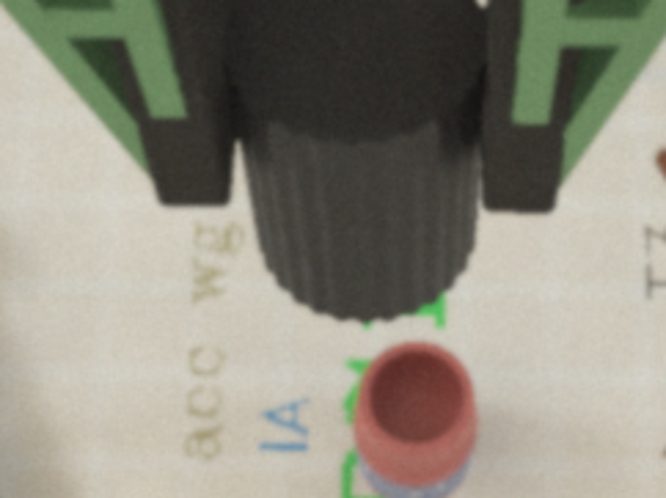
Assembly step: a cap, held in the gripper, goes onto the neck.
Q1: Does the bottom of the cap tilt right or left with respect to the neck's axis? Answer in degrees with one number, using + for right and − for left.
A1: 0
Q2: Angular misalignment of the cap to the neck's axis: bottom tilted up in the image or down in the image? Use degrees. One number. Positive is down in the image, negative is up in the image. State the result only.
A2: 14
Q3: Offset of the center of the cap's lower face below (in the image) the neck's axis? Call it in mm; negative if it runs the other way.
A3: -1.9
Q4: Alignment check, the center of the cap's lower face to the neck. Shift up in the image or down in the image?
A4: Down
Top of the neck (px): [416, 396]
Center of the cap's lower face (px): [367, 228]
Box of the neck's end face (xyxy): [358, 340, 474, 454]
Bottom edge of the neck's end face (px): [416, 454]
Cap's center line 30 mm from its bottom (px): [355, 35]
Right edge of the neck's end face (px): [474, 396]
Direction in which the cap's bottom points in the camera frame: [0.01, 0.42, 0.91]
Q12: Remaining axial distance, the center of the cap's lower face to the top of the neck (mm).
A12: Unclear from nearly end-on: probably 54 to 77 mm. A side view would help.
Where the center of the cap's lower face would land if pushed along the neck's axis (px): [380, 384]
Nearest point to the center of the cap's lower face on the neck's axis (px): [420, 245]
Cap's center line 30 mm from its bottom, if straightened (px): [357, 109]
